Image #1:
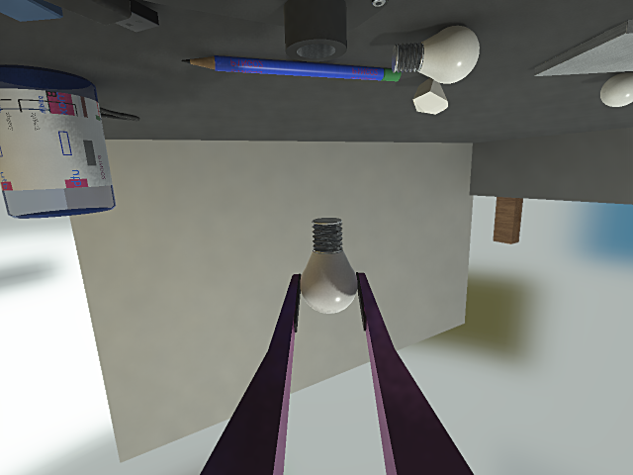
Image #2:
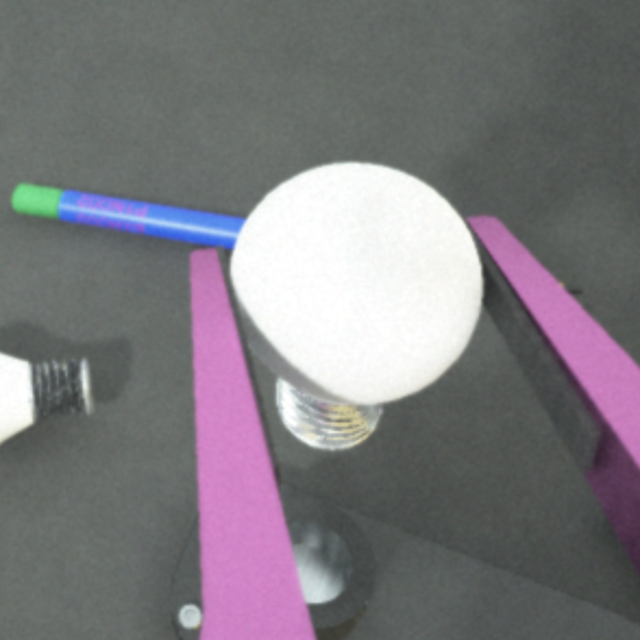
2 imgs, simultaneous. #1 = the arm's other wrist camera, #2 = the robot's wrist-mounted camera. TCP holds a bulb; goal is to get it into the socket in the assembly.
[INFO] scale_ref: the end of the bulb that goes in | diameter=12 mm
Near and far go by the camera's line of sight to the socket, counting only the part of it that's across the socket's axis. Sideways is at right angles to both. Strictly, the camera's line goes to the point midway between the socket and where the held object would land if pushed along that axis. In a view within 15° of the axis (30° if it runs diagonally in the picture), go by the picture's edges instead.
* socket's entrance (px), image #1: [316, 51]
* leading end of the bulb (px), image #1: [327, 219]
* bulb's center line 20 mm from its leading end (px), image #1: [328, 269]
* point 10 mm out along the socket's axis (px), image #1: [317, 83]
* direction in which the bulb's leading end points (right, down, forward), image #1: [-0.03, -0.98, -0.22]
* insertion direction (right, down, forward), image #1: [-0.04, -0.98, -0.21]
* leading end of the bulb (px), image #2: [327, 405]
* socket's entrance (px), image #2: [309, 560]
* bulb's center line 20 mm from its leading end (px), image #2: [344, 315]
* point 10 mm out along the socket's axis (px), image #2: [313, 540]
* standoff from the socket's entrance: 59 mm
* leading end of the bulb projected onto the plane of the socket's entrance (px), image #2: [297, 561]
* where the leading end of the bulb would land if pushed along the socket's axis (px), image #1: [322, 51]

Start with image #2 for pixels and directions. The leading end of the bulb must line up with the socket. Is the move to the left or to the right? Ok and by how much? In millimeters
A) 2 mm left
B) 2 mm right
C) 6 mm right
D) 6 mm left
B

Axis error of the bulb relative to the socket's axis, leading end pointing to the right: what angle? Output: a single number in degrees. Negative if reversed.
0

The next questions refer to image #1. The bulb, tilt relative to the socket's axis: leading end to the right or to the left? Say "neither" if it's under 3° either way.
neither
